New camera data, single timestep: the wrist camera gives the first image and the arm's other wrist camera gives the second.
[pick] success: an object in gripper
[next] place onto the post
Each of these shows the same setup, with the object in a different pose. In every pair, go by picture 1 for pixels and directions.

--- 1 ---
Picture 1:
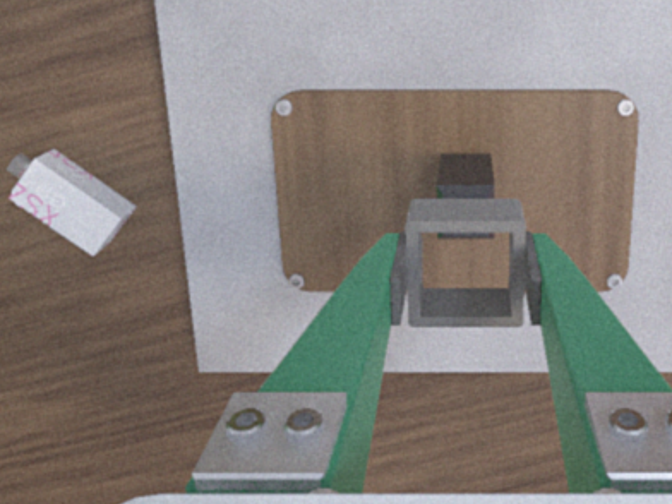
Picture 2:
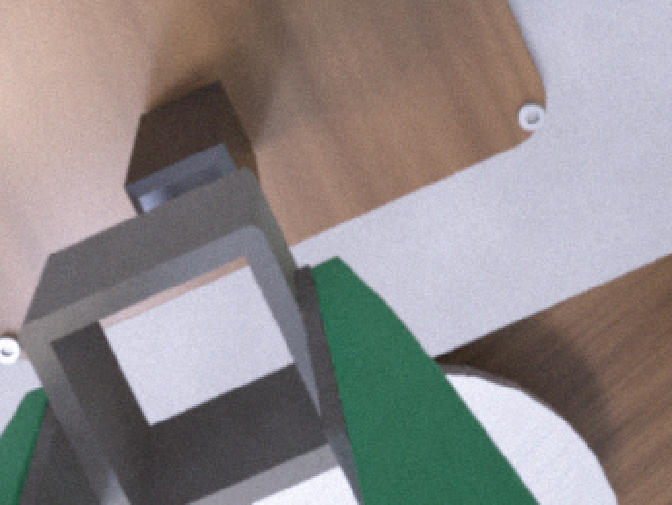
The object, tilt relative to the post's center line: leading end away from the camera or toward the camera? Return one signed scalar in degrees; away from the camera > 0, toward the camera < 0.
0
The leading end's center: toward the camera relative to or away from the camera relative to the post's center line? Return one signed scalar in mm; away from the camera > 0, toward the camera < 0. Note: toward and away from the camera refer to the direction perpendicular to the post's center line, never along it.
0
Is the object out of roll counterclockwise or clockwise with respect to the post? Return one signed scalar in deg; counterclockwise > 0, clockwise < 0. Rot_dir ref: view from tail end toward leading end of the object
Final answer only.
0
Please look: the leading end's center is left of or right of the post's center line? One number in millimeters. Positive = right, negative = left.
0
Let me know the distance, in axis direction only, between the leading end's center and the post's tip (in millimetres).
24 mm

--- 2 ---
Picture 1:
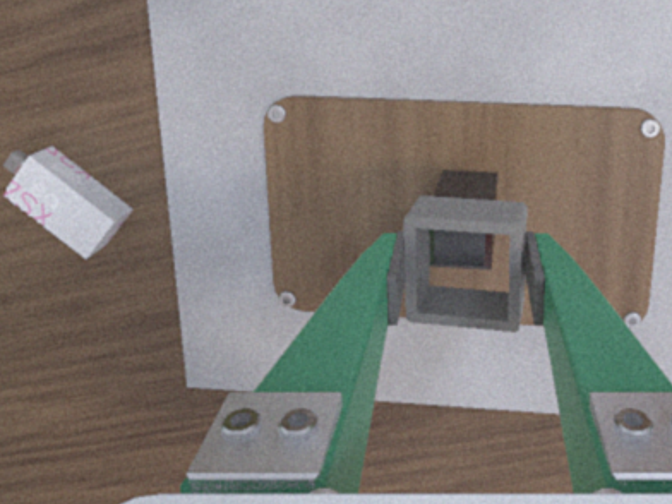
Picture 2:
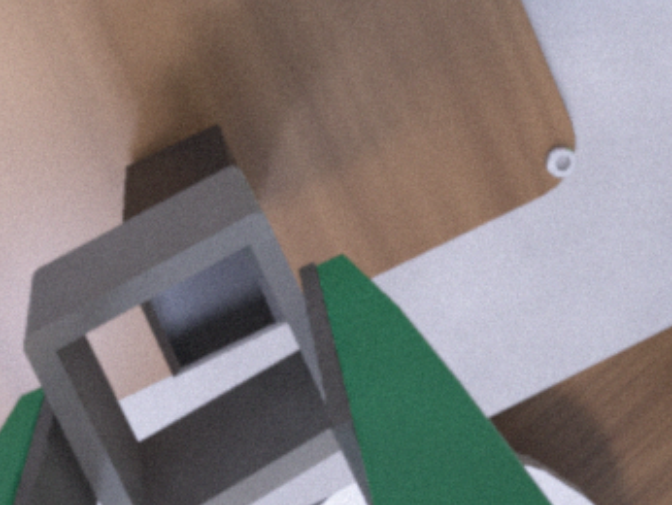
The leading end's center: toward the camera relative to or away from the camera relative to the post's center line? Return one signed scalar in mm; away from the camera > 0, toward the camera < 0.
0
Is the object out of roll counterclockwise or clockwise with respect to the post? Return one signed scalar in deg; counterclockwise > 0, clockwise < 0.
+1
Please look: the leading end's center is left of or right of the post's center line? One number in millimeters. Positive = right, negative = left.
+4
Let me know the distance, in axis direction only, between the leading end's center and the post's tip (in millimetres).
2 mm

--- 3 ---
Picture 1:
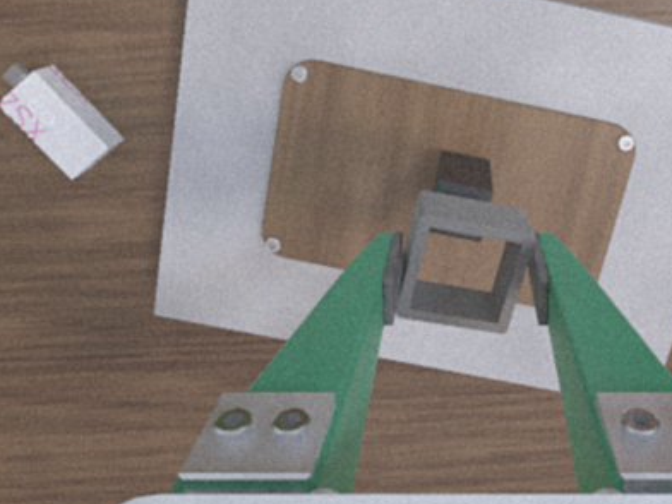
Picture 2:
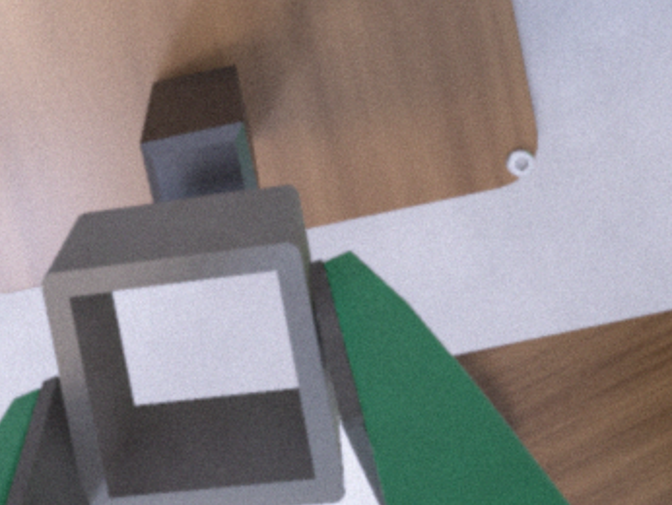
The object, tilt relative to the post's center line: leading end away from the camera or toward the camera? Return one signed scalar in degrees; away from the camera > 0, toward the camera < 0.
-3
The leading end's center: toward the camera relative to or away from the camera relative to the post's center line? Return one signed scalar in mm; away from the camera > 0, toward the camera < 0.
-2
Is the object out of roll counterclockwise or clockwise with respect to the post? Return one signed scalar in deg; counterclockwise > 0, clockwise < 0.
-2
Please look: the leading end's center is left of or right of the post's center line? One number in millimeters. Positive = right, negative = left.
0
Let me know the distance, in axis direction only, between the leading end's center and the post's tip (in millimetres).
29 mm

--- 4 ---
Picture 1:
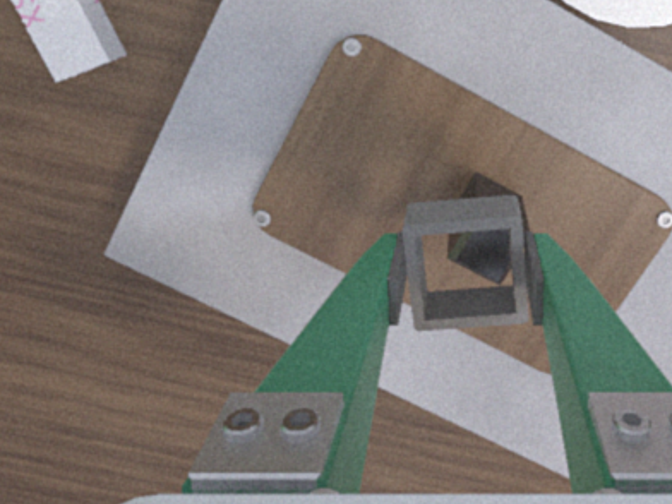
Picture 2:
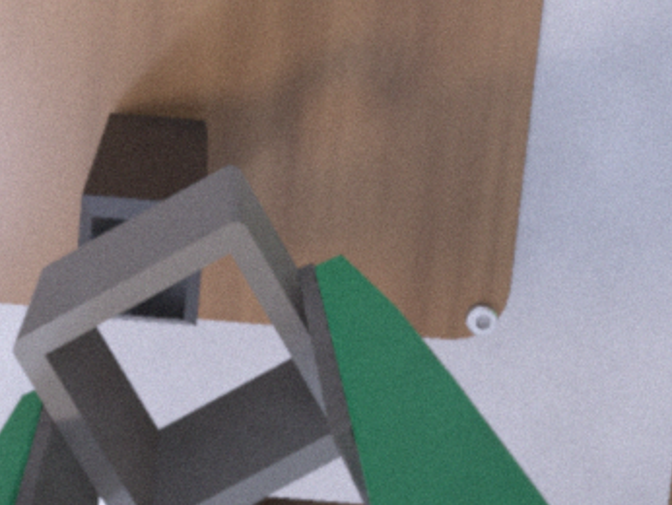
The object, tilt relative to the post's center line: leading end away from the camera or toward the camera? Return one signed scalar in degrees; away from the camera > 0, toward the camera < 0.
0
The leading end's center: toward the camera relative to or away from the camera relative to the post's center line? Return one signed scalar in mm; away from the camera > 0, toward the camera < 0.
-5
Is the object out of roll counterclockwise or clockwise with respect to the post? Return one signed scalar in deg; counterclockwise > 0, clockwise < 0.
+34
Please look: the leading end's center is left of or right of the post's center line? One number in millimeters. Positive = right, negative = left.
-6
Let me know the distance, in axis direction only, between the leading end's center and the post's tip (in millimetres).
8 mm

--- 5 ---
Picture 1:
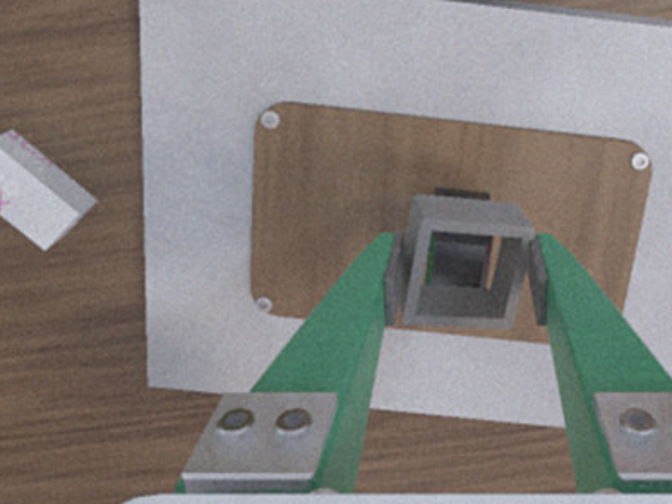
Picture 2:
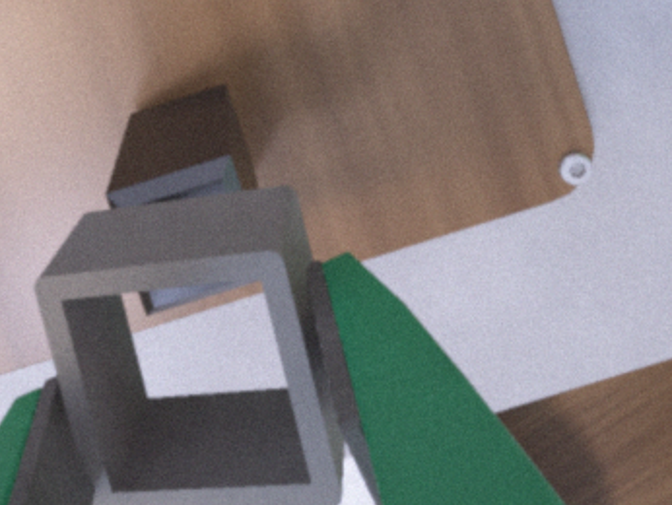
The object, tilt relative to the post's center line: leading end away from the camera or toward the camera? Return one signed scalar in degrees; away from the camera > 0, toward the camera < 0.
-1
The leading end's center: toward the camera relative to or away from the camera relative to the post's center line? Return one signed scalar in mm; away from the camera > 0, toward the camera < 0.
-7
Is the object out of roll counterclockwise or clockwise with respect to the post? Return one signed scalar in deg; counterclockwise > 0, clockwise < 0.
-4
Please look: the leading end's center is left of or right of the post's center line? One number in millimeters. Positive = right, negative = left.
0
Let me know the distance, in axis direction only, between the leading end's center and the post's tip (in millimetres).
3 mm
